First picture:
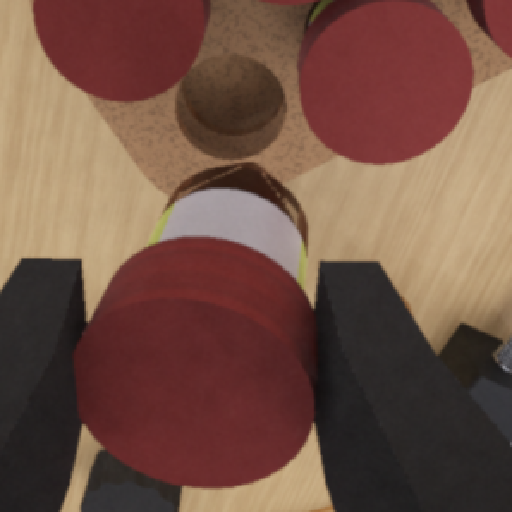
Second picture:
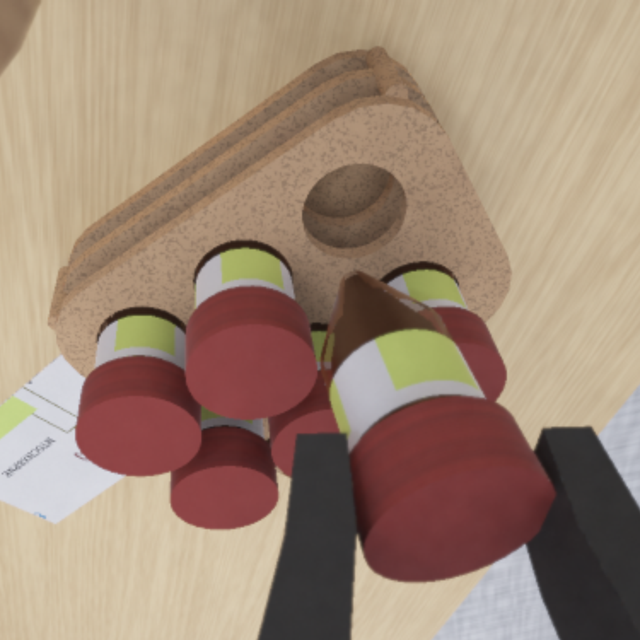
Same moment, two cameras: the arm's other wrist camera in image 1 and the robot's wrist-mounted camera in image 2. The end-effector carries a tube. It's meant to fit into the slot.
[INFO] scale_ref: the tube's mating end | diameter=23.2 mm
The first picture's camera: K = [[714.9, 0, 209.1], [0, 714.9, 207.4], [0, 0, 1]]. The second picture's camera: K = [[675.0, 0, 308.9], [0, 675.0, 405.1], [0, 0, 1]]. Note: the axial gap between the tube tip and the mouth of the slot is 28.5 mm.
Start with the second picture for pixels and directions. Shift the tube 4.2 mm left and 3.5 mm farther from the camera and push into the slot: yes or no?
No. That move goes the wrong way. Swing the tube's rear end 5° left, pivoting on its tip. Shift the tube 4.2 mm right and 3.5 mm farther from the camera. Then slide it straight in.
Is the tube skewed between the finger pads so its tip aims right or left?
Left
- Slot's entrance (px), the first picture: (230, 109)
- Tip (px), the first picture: (249, 175)
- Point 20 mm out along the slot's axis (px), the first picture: (225, 145)
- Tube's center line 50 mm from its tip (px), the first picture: (202, 352)
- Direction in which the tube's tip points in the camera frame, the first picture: [0.16, -0.47, 0.87]
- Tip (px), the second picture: (354, 282)
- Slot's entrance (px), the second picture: (354, 213)
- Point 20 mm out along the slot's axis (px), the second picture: (370, 264)
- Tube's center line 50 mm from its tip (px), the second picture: (439, 482)
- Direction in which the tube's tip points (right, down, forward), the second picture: [-0.21, -0.71, 0.67]
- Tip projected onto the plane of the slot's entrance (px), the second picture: (332, 206)
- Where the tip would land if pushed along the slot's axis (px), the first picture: (253, 118)
